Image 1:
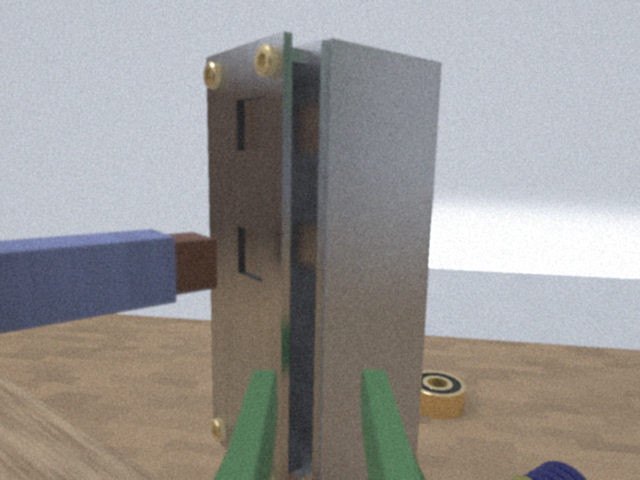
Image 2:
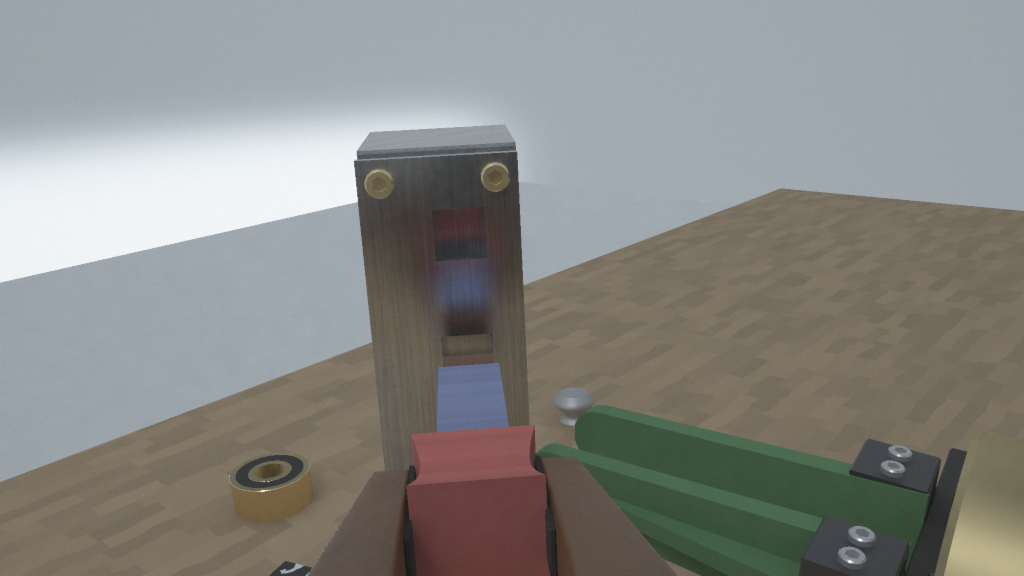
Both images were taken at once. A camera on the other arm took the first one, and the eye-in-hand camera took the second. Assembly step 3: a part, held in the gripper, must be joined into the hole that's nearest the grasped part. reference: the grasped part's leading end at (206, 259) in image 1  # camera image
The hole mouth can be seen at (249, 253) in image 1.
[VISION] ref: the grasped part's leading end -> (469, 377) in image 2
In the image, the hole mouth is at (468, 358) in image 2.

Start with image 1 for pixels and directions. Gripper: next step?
It's lined up and straight, so guide it straight in.
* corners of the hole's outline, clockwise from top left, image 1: (237, 226), (262, 232), (262, 282), (237, 272)
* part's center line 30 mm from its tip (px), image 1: (68, 276)
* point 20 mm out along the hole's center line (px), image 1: (173, 263)
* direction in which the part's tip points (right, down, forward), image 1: [0.78, -0.09, 0.61]
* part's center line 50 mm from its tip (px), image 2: (476, 483)
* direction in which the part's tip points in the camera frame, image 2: [-0.07, -0.29, 0.95]
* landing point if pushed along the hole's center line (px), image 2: (468, 358)
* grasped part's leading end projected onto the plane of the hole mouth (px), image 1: (249, 253)
